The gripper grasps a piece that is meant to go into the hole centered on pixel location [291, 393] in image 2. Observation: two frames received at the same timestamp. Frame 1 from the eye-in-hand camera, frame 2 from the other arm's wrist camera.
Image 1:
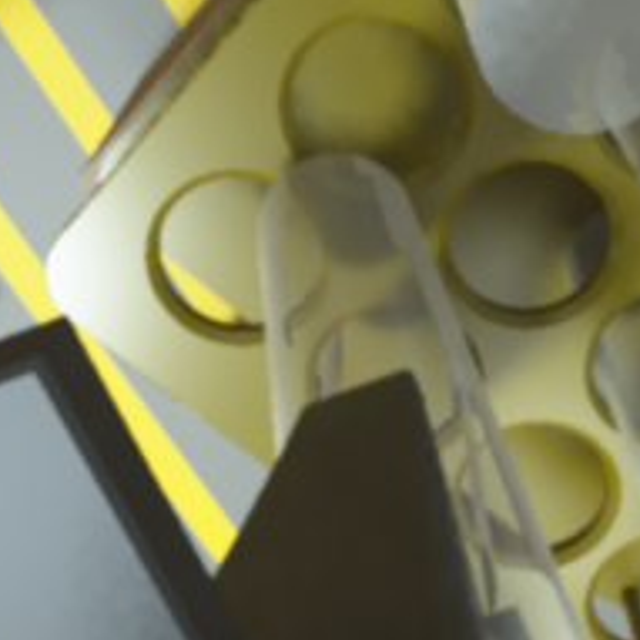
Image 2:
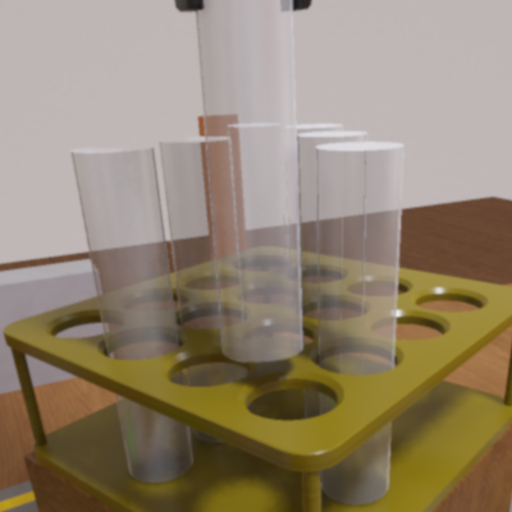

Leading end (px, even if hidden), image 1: (335, 227)
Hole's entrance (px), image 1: (239, 260)
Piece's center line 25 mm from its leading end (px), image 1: (348, 279)
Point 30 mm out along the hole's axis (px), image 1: (224, 324)
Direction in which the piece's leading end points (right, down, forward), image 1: [-0.14, -0.41, 0.90]
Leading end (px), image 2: (262, 351)
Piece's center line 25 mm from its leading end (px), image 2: (258, 277)
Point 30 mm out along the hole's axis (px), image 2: (287, 303)
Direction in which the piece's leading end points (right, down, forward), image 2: [0.03, 0.94, 0.35]
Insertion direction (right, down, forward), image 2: [0.03, 0.90, 0.44]
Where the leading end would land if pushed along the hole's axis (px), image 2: (264, 371)
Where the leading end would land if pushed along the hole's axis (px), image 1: (336, 214)
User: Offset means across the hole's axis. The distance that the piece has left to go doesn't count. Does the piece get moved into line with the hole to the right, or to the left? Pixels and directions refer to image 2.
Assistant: right
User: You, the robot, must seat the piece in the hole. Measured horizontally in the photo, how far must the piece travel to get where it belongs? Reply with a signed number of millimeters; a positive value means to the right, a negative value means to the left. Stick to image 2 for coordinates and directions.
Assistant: +8.5 mm
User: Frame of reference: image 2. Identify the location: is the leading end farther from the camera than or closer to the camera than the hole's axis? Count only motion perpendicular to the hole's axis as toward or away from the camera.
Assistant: Farther
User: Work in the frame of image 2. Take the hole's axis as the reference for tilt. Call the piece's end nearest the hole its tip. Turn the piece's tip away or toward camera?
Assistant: away
